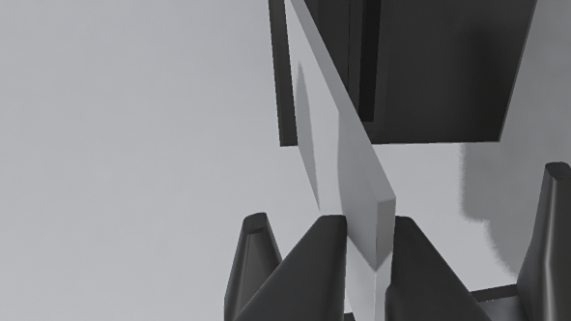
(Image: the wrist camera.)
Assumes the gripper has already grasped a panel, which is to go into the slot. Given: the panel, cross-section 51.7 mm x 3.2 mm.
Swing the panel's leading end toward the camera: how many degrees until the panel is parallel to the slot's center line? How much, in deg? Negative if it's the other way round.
-1
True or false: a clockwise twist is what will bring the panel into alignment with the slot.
True
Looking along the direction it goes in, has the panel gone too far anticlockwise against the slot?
Yes
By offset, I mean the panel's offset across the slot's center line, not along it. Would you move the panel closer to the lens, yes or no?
Yes
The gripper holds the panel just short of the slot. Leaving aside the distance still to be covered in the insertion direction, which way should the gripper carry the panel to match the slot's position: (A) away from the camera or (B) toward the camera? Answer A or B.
B
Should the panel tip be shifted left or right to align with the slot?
Right
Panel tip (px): (296, 73)
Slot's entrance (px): (369, 46)
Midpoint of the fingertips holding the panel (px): (365, 225)
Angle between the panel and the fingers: 16°
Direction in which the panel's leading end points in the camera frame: [-0.28, -0.72, 0.64]
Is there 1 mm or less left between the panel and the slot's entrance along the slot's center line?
No
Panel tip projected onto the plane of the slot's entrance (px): (296, 57)
